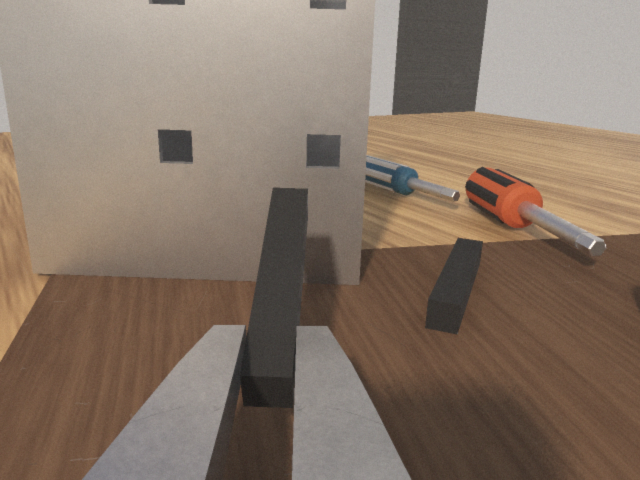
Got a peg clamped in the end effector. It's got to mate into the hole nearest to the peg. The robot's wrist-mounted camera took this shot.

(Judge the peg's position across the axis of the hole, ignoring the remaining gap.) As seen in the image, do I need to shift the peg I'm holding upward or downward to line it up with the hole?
upward
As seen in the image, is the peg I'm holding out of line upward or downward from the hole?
downward
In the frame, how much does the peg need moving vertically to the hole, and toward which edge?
10.2 mm, toward the top edge
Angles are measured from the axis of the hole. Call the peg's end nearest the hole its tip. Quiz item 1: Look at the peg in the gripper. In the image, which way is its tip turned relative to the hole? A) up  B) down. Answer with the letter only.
A
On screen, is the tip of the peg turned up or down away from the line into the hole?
up
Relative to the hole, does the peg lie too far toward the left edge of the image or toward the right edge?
It lies too far toward the left edge.
